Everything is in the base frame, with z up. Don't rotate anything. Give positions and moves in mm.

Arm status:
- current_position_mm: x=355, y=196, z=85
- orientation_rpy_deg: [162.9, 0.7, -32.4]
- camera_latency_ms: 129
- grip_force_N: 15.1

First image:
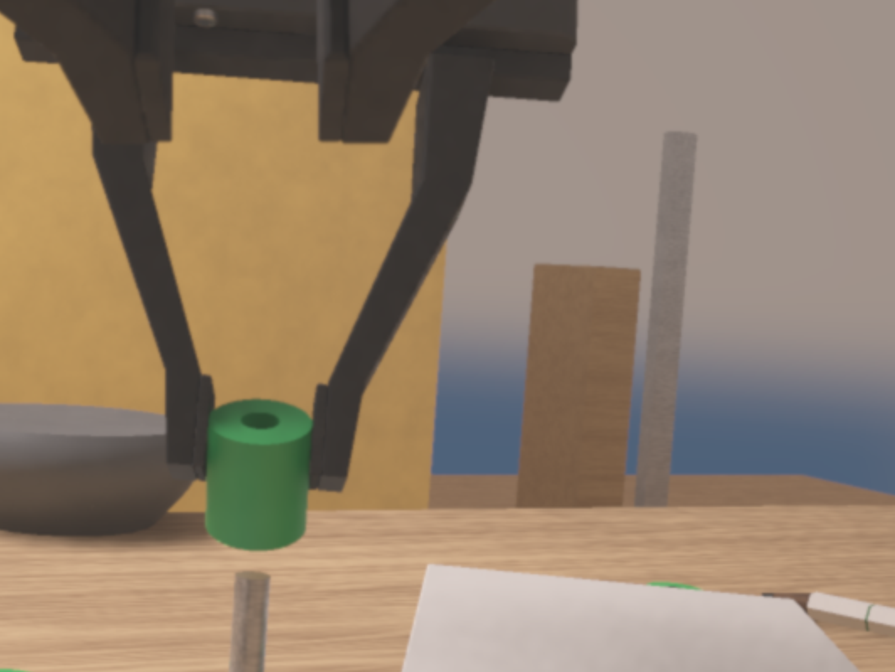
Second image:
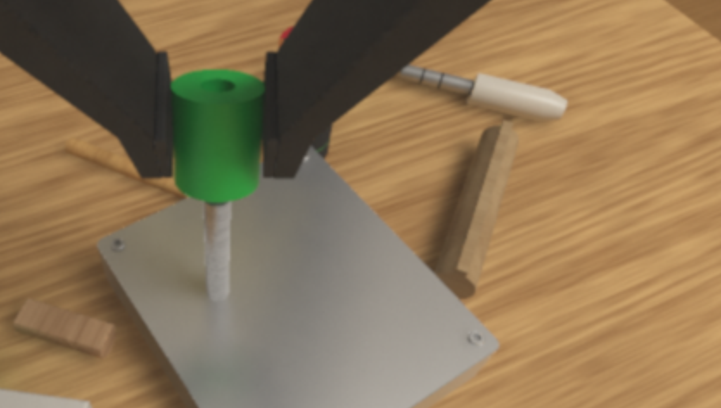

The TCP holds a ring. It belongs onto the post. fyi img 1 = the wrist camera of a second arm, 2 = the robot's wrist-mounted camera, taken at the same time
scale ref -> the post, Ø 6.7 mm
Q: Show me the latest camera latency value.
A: 129 ms
